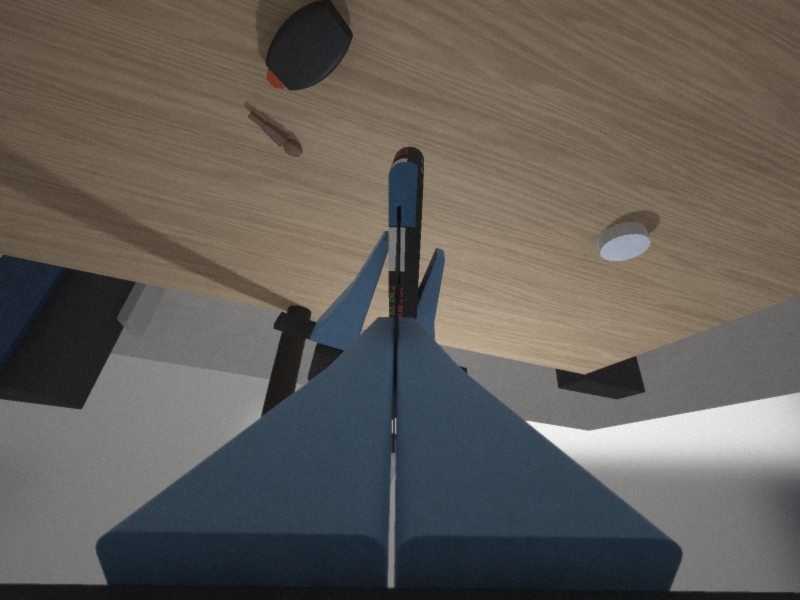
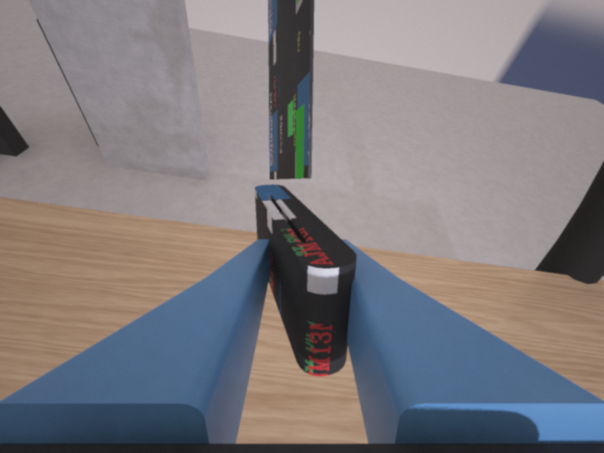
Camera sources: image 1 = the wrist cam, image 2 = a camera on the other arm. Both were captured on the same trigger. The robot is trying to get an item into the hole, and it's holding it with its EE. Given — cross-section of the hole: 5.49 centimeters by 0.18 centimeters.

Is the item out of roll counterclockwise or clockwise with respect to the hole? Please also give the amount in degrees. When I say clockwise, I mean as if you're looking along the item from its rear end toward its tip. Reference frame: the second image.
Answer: 0 degrees

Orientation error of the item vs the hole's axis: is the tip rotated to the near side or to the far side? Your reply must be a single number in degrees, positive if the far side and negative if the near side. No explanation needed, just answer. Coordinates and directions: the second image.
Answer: -12

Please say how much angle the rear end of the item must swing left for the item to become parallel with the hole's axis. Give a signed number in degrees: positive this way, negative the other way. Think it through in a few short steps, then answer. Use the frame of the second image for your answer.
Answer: Tip at (285, 179)
50 mm back along its center line: (285, 24)
If it were straight, that would be at (283, 6)
The difference has a component of 1.5 px right
At about 3.26 px/mm, that's 1.5 / 3.26 = 0.5 mm
Its rear end leans asin(0.5 / 50) = 1° that way, so its tip points left
Final answer: 1

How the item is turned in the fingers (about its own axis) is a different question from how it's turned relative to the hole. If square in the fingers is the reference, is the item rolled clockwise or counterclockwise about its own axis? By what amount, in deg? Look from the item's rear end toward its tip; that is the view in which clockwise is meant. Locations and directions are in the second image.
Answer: 0 degrees

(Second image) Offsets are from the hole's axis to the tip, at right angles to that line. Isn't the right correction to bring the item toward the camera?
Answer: No

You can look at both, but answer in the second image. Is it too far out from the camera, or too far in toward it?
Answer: Too far in toward the camera, 2.5 mm.
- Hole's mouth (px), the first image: (398, 258)
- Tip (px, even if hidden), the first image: (397, 275)
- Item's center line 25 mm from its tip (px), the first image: (396, 293)
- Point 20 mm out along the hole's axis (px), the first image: (395, 277)
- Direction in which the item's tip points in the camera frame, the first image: [0.00, -0.37, 0.93]
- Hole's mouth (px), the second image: (283, 212)
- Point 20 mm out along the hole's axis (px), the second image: (282, 158)
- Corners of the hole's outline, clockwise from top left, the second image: (267, 194), (271, 194), (307, 240), (301, 240)
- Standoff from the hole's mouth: 13.2 mm
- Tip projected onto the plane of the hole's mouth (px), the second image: (285, 214)
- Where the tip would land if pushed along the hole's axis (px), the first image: (398, 263)
